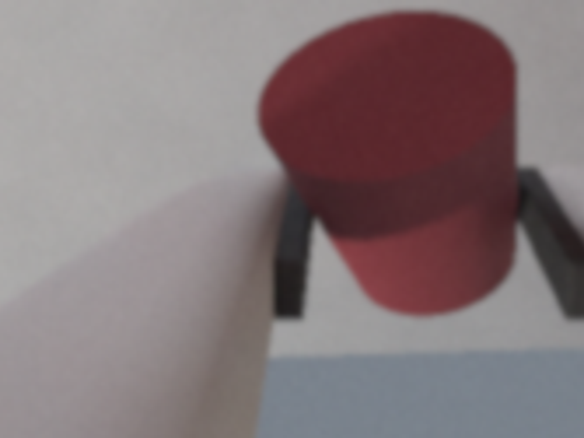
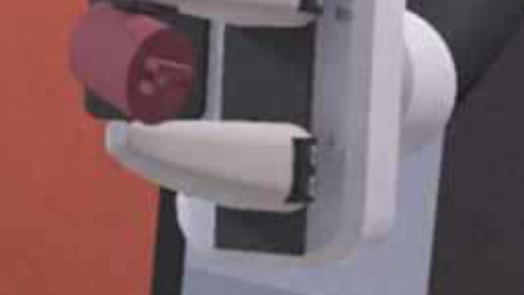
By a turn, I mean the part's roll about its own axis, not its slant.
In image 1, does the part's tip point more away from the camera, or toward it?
away

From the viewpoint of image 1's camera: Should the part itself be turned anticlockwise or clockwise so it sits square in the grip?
clockwise

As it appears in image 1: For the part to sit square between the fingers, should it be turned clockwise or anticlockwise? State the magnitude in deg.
clockwise, 11°
